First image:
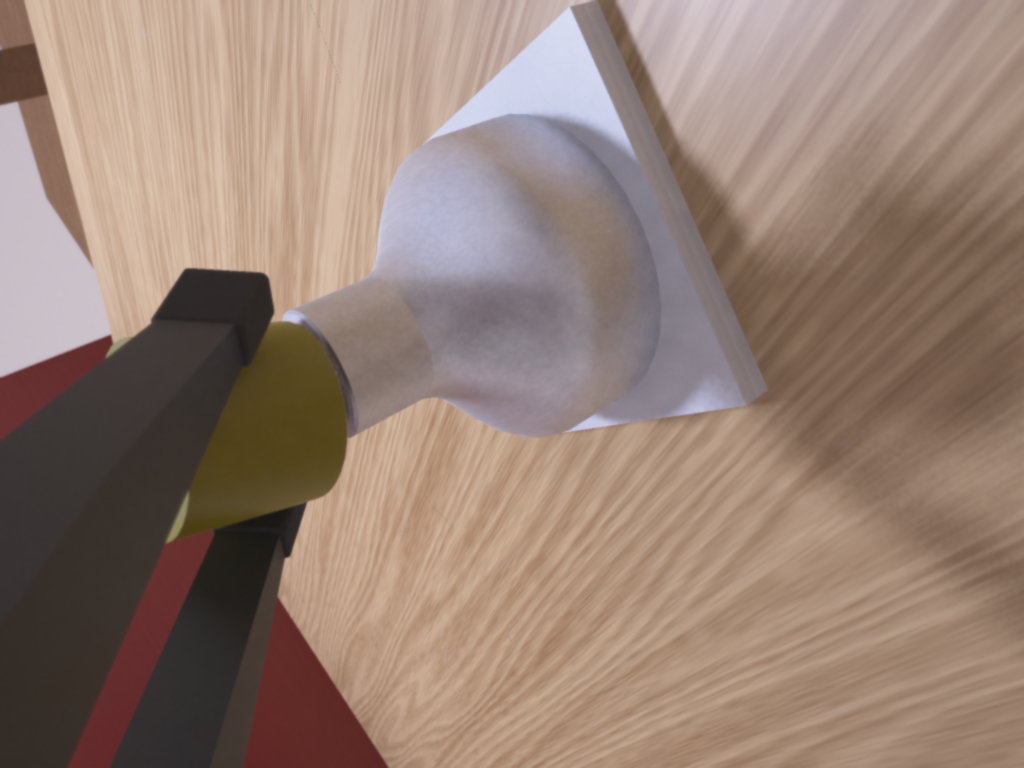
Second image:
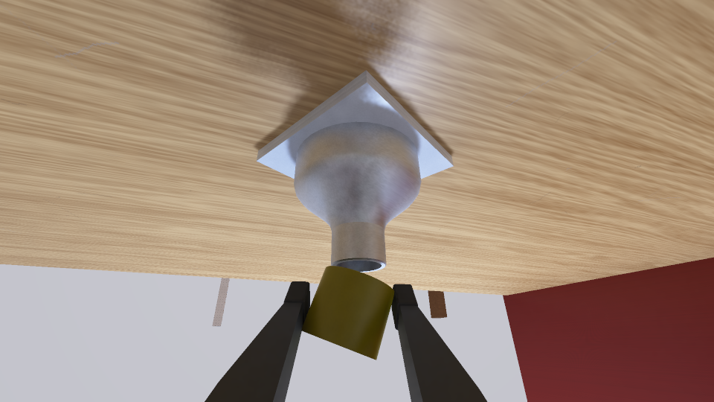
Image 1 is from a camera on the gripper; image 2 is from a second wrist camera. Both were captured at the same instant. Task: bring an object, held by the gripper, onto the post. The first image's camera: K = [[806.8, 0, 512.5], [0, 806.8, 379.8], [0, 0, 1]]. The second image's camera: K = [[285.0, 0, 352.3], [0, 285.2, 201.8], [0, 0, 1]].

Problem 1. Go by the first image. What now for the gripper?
Swing the object's back end 14 degrees toward the bottom of the picture and 14 degrees further from the camera, pivoting on its leading end. Move the object 4.1 mm toward the top of the picture and 4.3 mm further from the camera. Then guide it straight on.
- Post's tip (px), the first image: (316,376)
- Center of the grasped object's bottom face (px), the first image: (295,410)
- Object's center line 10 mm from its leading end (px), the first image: (245,420)
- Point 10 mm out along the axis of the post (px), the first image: (270,398)
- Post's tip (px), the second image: (358,266)
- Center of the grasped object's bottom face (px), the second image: (359,280)
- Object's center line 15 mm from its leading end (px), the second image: (348,313)
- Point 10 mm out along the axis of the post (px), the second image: (359,287)
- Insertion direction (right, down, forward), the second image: [-0.01, -0.89, 0.45]
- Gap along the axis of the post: 8.1 mm
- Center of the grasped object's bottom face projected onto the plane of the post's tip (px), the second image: (359,263)
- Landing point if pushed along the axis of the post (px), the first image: (332,392)
